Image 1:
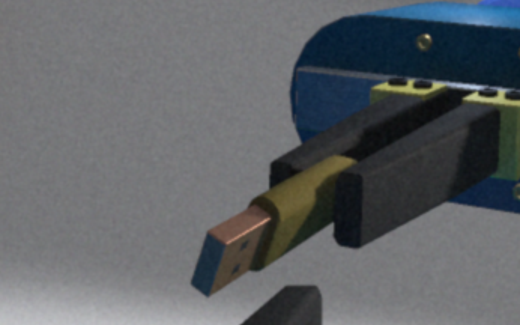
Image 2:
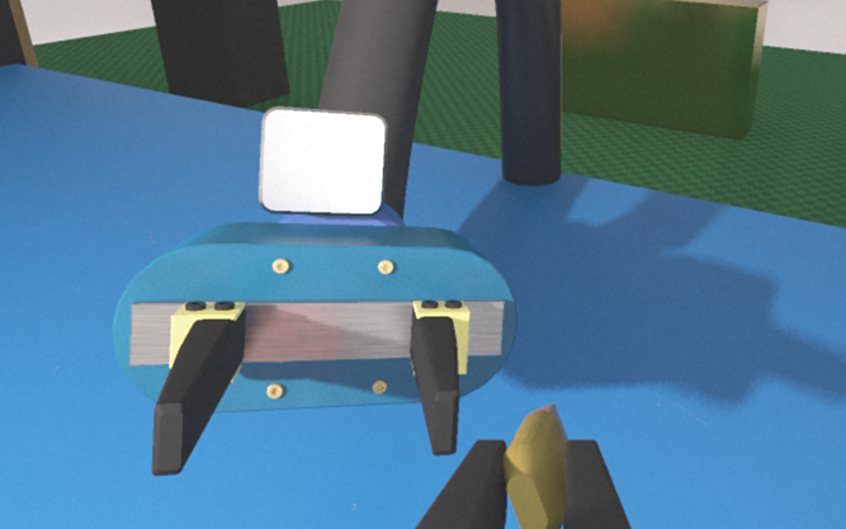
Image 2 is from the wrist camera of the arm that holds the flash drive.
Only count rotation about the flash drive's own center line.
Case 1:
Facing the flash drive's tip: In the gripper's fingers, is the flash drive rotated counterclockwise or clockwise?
clockwise

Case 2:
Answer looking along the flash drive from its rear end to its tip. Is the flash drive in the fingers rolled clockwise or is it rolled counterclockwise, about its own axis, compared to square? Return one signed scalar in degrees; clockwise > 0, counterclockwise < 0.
-22
